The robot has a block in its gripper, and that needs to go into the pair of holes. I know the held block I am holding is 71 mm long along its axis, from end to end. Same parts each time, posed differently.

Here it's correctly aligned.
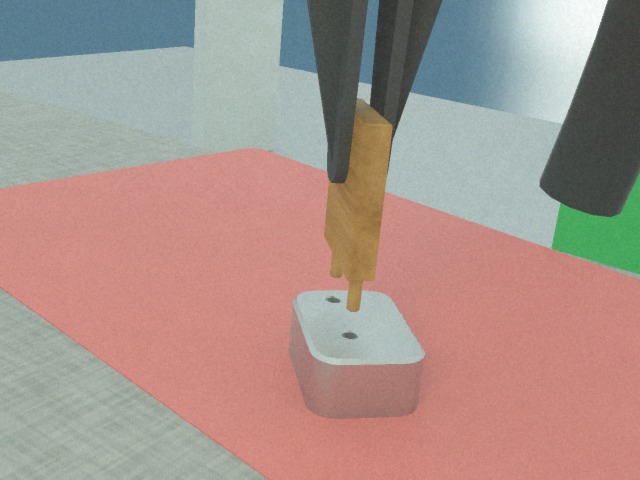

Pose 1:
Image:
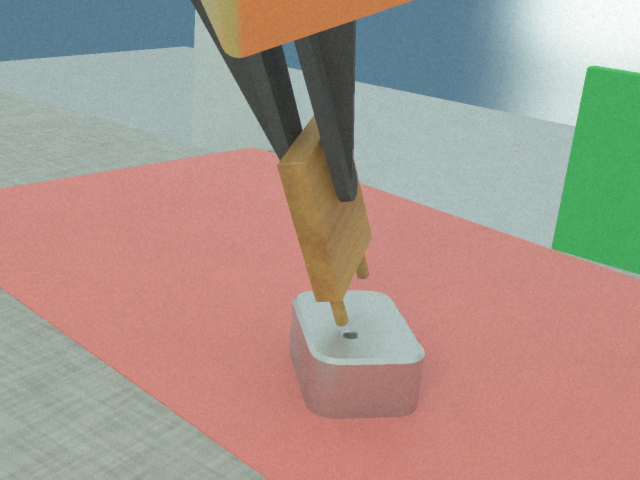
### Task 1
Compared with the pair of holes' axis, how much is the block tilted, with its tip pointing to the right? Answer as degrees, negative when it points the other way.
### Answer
17

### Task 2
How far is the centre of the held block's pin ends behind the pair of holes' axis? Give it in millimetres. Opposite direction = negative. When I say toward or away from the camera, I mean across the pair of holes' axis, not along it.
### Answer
4

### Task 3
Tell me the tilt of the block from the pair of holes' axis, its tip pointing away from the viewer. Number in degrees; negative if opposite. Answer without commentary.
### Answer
11

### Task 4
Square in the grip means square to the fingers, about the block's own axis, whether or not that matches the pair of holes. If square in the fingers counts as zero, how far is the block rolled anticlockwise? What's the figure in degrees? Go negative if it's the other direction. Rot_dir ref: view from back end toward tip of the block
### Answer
-7

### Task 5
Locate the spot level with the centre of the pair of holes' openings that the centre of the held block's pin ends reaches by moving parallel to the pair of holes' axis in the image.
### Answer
(351, 313)

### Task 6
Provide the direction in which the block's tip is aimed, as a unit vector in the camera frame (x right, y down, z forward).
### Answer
[0.23, 0.84, 0.49]

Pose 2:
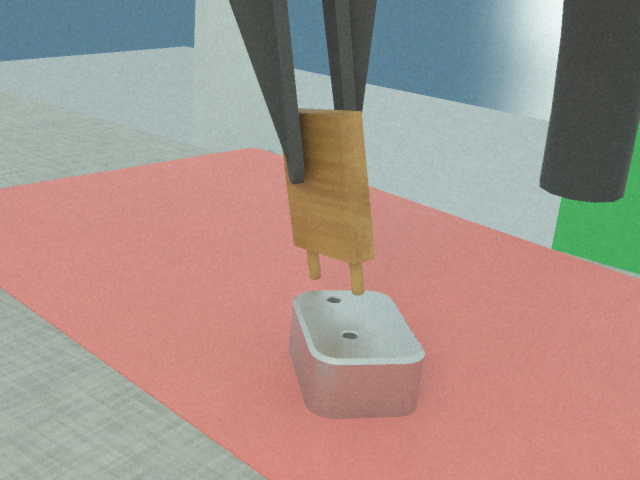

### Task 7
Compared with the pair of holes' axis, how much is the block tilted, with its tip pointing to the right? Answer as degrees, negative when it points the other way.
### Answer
11

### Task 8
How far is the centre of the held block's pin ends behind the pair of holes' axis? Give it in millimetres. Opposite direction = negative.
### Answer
18

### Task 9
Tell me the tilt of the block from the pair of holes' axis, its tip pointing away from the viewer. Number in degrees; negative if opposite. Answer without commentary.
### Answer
-5

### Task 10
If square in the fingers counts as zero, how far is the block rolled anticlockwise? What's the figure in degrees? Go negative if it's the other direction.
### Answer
23

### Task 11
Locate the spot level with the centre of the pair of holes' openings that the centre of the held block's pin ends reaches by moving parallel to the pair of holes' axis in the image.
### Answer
(335, 296)

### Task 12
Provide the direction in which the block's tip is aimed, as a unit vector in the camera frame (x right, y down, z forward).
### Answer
[0.11, 0.96, 0.26]

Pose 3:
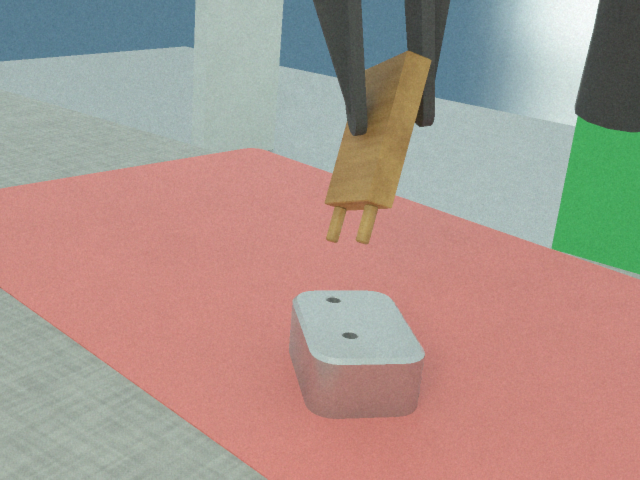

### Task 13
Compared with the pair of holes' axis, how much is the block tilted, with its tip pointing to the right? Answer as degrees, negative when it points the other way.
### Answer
-9

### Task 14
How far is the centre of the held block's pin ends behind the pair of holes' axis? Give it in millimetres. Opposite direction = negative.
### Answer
2

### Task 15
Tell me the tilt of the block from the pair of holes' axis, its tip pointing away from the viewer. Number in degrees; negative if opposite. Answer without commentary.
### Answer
-26

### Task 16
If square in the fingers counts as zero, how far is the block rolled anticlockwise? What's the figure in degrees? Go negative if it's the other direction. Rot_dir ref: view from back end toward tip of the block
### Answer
13

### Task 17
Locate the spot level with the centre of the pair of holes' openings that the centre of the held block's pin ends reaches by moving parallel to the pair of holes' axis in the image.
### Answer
(338, 313)

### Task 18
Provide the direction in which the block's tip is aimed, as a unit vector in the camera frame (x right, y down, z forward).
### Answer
[-0.26, 0.96, -0.08]

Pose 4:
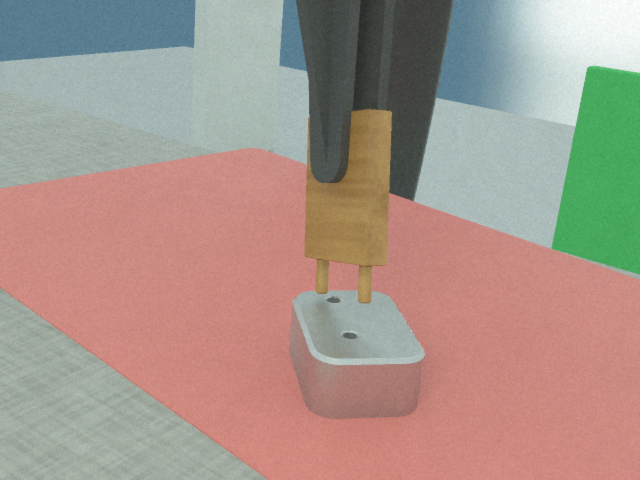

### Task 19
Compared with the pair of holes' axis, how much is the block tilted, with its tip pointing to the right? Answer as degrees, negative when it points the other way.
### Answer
4

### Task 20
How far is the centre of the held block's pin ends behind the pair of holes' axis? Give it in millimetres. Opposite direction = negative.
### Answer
2

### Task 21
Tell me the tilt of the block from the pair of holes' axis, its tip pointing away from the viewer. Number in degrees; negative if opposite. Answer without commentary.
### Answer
-18

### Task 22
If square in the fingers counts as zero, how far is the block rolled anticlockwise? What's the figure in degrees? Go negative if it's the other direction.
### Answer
-9

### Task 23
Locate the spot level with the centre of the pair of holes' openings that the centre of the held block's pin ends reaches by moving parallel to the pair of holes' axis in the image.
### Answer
(340, 313)

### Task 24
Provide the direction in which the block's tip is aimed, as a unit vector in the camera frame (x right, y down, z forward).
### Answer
[-0.03, 1.00, 0.05]

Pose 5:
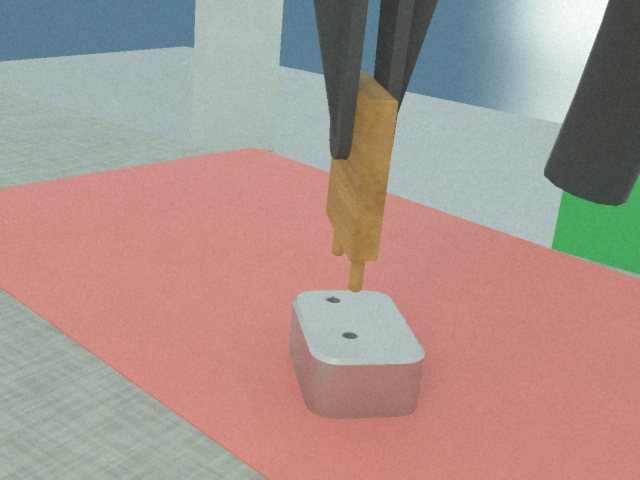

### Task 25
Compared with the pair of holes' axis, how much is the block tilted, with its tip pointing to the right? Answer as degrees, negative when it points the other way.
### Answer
-1

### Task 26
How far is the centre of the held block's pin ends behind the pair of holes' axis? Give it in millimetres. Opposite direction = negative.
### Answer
-4

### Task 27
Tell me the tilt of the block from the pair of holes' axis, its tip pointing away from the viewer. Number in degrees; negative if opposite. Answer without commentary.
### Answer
3

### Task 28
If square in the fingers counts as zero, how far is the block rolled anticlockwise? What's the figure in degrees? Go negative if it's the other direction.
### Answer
0

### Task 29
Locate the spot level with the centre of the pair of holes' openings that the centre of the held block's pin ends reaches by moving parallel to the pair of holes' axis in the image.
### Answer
(340, 320)

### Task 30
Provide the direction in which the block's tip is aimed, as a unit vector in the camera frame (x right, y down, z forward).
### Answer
[-0.09, 0.91, 0.40]

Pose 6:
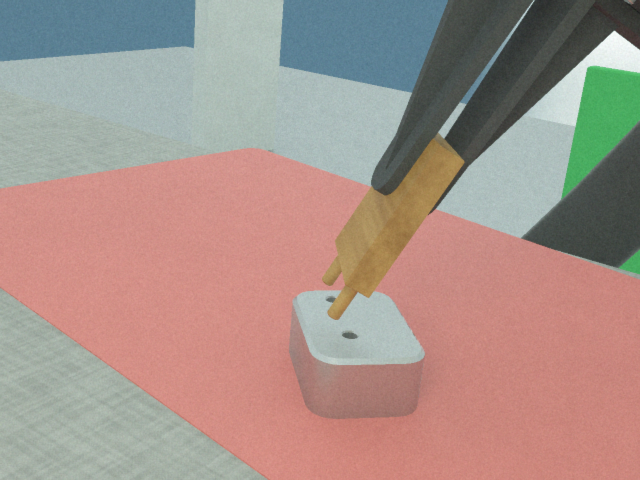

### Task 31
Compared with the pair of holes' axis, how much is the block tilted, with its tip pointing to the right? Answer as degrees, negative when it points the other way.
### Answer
-27

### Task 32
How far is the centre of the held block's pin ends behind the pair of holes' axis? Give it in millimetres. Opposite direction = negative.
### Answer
-12

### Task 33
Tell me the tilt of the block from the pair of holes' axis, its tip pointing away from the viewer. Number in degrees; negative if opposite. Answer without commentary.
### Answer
-5

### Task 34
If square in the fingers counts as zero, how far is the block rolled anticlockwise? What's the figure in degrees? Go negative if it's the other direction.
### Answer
-8

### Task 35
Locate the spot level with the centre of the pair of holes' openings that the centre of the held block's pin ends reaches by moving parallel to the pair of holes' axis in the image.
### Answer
(326, 329)

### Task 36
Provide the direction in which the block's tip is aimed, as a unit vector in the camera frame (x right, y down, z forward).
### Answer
[-0.54, 0.80, 0.26]

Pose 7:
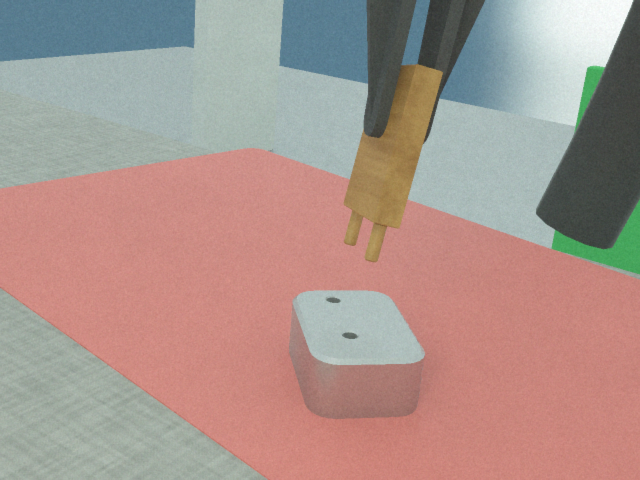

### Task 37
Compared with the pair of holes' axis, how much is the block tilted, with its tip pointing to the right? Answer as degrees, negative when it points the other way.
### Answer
-9

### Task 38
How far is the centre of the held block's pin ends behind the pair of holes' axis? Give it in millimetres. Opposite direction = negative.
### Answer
3

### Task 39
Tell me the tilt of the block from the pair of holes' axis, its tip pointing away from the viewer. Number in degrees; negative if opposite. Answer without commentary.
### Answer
-13

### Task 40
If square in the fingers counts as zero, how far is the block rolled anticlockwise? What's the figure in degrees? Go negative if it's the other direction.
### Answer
0

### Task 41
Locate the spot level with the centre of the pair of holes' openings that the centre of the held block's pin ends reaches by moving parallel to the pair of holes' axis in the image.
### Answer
(352, 314)

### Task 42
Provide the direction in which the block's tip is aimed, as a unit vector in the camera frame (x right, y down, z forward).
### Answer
[-0.26, 0.96, 0.13]
